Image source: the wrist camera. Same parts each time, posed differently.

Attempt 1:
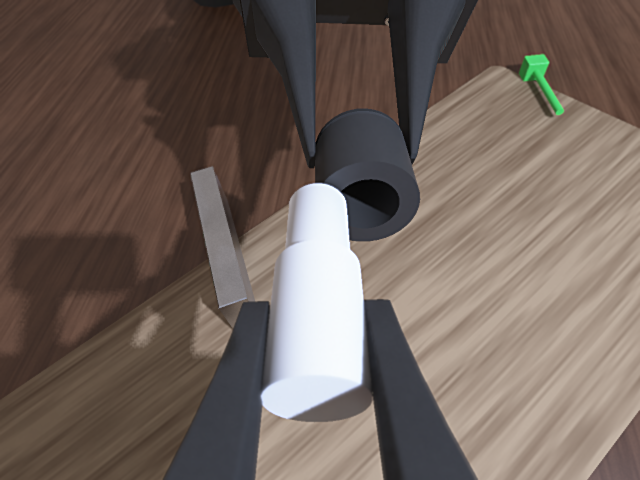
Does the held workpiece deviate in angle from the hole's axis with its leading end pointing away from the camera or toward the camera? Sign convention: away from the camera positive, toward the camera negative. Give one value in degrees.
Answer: 1
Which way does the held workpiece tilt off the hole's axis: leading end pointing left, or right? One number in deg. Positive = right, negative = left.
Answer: 0
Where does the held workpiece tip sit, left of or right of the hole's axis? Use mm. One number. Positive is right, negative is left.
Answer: -12.2
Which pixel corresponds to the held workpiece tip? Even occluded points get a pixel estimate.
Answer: (317, 205)

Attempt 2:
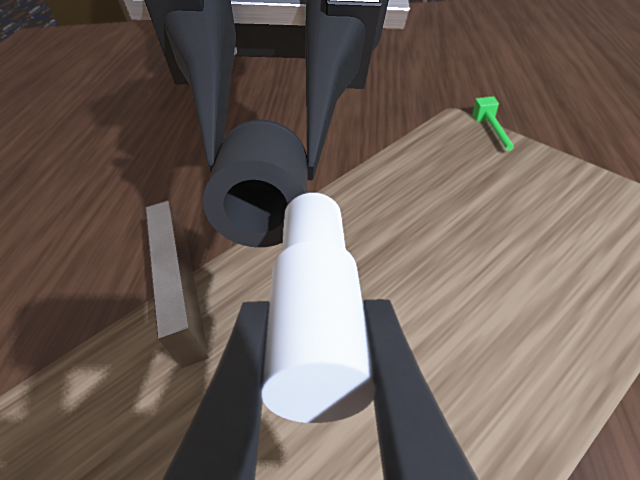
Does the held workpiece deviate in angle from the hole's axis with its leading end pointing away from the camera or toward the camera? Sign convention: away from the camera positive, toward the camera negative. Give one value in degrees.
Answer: -1
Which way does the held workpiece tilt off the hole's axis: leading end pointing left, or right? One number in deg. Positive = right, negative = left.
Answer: 0
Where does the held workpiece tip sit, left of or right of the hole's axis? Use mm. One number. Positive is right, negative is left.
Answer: 14.2
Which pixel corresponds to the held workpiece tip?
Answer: (312, 215)

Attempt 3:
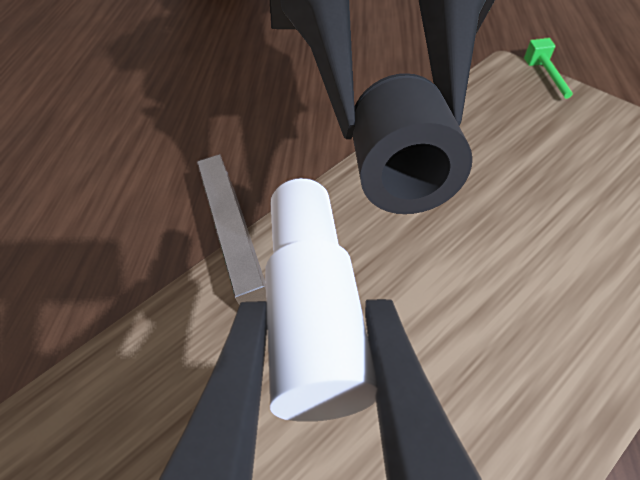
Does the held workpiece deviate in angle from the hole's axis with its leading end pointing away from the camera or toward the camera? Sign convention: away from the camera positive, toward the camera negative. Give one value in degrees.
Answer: -3
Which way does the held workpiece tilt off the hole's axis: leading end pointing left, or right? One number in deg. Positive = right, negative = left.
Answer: -4
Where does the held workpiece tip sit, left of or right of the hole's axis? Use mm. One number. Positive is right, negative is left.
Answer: -28.1
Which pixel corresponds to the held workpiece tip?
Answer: (299, 200)

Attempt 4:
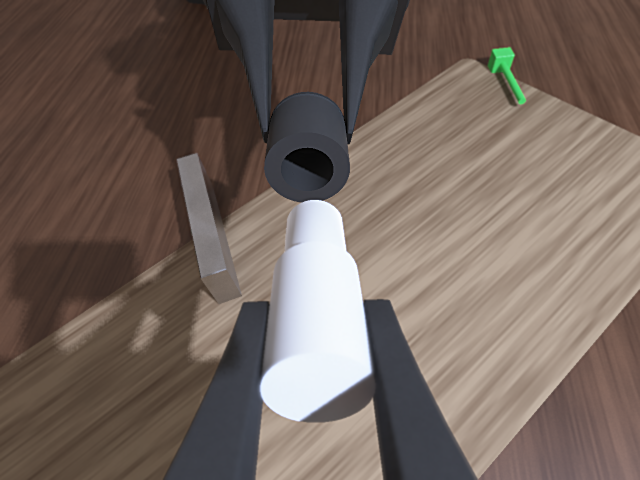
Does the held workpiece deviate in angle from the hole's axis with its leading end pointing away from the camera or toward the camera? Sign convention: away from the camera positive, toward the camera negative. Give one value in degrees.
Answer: 11
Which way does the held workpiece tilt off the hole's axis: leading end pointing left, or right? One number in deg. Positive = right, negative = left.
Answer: 0
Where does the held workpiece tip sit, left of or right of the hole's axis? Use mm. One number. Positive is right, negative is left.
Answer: 1.9
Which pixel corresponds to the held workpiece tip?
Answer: (314, 222)

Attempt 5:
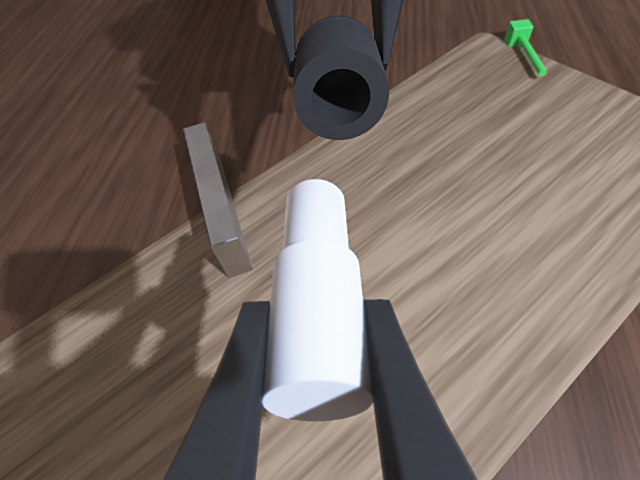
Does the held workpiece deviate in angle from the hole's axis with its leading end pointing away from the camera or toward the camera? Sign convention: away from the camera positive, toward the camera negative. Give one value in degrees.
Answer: -1
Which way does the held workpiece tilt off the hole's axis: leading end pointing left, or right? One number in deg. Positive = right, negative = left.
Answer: 0
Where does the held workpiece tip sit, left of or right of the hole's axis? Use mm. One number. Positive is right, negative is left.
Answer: -8.2
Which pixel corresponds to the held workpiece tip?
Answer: (315, 200)

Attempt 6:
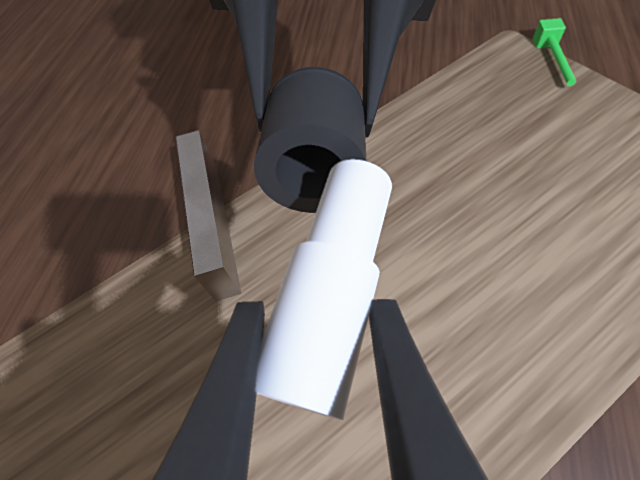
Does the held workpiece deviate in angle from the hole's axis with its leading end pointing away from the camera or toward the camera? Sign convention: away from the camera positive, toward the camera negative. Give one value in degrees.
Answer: -15
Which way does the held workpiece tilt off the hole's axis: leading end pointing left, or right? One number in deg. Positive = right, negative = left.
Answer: 14
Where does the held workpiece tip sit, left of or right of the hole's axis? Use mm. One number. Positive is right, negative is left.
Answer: 11.5
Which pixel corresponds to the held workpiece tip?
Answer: (361, 179)
